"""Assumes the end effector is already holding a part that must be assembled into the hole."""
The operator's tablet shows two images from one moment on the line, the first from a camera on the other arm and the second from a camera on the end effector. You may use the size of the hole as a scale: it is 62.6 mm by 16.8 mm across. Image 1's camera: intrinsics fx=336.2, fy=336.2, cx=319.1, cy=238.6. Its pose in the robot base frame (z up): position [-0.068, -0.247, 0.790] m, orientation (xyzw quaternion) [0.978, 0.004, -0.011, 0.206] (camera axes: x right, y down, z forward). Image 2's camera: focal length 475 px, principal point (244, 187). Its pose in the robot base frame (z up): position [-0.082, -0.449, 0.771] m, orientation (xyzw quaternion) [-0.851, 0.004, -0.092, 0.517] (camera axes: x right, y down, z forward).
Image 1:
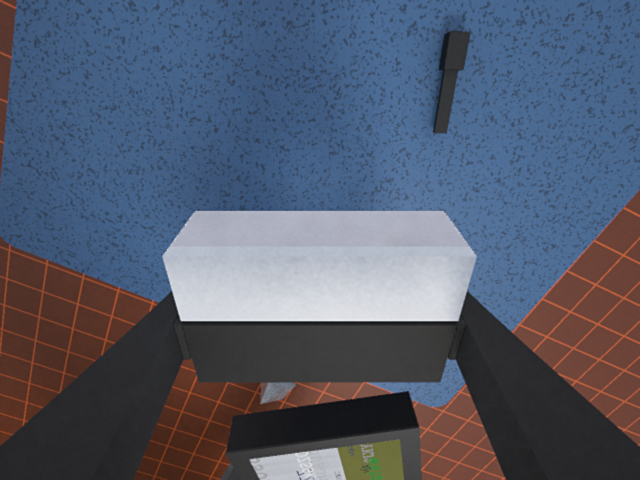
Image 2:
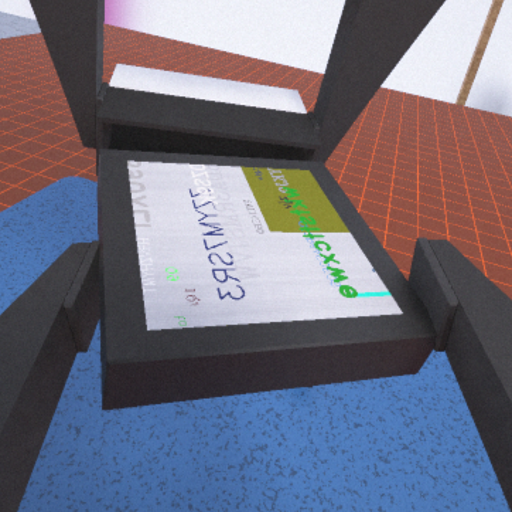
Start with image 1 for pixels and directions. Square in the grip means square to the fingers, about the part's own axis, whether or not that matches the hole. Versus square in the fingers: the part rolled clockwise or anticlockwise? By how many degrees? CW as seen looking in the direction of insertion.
15 degrees clockwise
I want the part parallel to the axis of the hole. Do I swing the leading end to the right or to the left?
Right
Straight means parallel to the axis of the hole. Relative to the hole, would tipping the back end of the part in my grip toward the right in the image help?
No
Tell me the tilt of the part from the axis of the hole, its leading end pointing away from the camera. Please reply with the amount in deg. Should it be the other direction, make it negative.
0
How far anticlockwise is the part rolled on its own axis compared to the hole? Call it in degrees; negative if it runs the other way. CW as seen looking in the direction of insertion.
-2
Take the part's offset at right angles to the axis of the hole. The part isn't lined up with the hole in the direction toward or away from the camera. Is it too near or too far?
Too near
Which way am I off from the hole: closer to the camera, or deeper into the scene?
Closer to the camera.
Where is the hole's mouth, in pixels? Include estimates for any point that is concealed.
(319, 353)
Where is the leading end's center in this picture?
(319, 420)
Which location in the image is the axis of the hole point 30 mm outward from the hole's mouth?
(319, 413)
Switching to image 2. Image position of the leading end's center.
(215, 174)
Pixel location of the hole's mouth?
(208, 160)
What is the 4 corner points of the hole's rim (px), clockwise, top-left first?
(102, 122), (315, 149), (301, 194), (101, 172)
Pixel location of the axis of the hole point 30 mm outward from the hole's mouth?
(211, 223)
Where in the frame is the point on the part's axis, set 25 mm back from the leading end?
(239, 239)
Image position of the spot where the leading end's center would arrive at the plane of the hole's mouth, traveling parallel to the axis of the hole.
(213, 136)
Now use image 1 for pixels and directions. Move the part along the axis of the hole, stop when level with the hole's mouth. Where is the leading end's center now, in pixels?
(319, 377)
